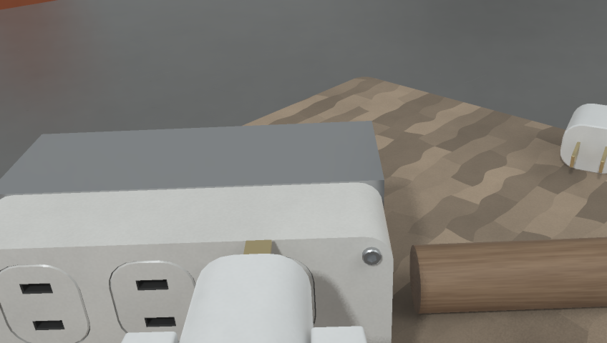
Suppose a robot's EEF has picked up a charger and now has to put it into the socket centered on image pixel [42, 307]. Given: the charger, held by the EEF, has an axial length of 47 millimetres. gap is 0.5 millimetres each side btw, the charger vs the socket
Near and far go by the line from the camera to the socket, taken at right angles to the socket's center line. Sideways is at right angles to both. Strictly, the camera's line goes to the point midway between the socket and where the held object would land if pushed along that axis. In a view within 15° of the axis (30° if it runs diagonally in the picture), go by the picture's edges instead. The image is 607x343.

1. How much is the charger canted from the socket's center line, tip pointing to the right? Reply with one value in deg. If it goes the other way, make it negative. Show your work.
Tip at [261, 263]
20 mm back along its center line: [254, 314]
If it were straight, that would be at [254, 320]
The difference has a component of 1.9 px to the left
At about 4.5 px/mm, that's 1.9 / 4.5 = 0.4 mm
Its tail end leans asin(0.4 / 20) = 1° that way, so its tip points to the right
=> 1

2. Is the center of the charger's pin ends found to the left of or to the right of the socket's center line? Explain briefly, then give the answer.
Tip at [261, 263], socket at [42, 307]
Gap along the axis ≈ 1.7 mm
Pushed straight in, it lands at [261, 259]
Its miss has a component of 189.0 px to the right
Scale that way ≈ 3.94 px/mm
Offset = 189.0 / 3.94 = 48.0 mm
=> right

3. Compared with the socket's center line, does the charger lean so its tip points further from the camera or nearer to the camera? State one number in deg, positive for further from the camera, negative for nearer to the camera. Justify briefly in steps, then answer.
If it were straight, the charger would be seen about 38° from end-on
It's seen about 34° from end-on
Its tail end leans 38 - 34 = 4° nearer to the camera, so its tip points further from the camera
=> 4

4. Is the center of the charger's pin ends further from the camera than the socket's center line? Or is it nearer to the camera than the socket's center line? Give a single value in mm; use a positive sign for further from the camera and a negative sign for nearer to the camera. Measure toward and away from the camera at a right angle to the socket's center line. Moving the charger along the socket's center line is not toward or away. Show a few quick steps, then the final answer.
Tip at [261, 263], socket at [42, 307]
Gap along the axis ≈ 1.7 mm
Pushed straight in, it lands at [261, 259]
Its miss has a component of 111.9 px nearer to the camera
Scale that way ≈ 2.98 px/mm
Offset = 111.9 / 2.98 = 37.6 mm
=> -37.6

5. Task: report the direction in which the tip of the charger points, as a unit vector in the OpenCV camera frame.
[0.01, -0.42, 0.91]
